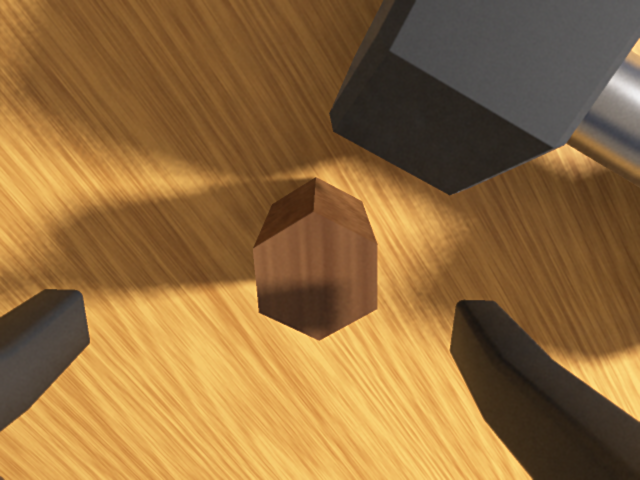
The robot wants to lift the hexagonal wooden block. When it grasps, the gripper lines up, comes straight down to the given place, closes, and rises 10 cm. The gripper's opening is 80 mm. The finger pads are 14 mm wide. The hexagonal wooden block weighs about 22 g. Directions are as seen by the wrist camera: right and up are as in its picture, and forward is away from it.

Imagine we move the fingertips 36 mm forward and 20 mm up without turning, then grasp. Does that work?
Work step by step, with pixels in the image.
Open fingertips: (151, 229) and (418, 236)
Their height above the table: 22 mm
Way in: clear.
The fingers overlap it by 23 mm from their tips.
Width at the pads: 31 mm
Once gripped, the pads press on it head-on.
Weight: about 22 g
Center of mass: (317, 249), 5 mm horizontally from the middle of where it's gripped
The pads can hold that.
Answer: Yes

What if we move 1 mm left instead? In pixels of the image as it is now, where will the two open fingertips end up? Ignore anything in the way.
(81, 318) and (447, 328)
